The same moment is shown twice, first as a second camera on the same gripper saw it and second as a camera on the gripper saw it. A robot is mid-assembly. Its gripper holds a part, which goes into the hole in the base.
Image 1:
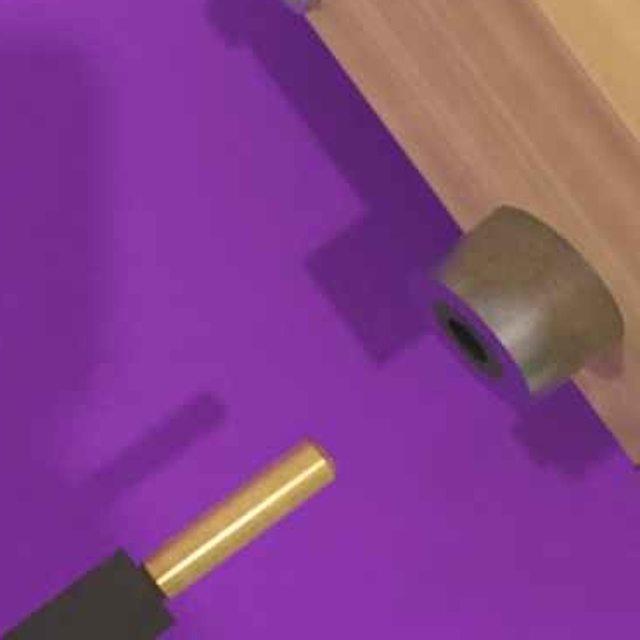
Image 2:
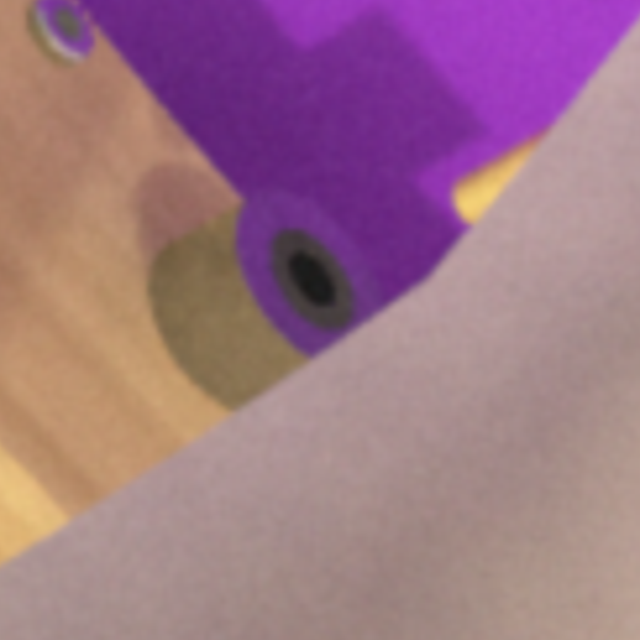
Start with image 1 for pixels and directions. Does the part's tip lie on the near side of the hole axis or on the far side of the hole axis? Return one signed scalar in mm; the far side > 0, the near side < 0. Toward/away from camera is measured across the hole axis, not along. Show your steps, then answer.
Image 1: leading end at [325, 455], hole at [467, 340]
Image 2: leading end at [467, 207], hole at [312, 279]
Let g be the gap along the axis, d the offset away from image 1's camera, and s the offset downward in image 1
s ≈ 0.7 mm
In image 1 it looks 14.6 mm out along the axis: 0.96 g + 0.26 d = 14.6
In image 2 it looks 0.8 mm across the axis (down is positive): -0.58 d - 0.82 s = 0.8
Solving: g = 15.8 mm, d = -2.4 mm
Final answer: -2.4
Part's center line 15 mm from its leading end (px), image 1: [178, 562]
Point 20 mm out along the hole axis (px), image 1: [276, 480]
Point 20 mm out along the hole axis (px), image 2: [521, 162]
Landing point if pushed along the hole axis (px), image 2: [302, 298]
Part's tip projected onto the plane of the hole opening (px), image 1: [479, 341]
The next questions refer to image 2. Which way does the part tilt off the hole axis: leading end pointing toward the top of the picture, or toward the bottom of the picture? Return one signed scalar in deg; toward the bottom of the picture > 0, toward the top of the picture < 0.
0
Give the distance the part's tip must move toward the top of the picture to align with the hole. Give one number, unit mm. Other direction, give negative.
0.9
